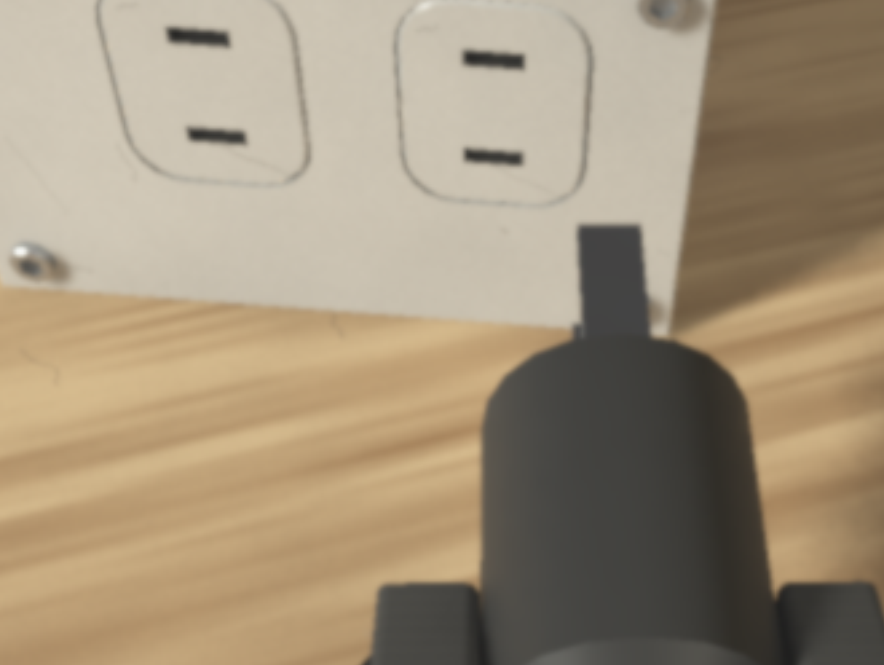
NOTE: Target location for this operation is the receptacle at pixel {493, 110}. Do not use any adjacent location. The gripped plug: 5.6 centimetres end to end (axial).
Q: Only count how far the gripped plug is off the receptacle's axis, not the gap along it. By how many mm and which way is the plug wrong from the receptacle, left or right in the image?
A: 13.5 mm right
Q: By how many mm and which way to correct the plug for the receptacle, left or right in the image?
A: 13.5 mm left
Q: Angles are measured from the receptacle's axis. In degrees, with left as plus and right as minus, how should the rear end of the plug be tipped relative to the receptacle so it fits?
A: +5°
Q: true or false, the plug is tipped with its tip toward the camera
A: false
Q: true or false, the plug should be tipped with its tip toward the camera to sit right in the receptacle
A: true
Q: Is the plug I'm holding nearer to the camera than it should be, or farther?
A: It's nearer than it should be.
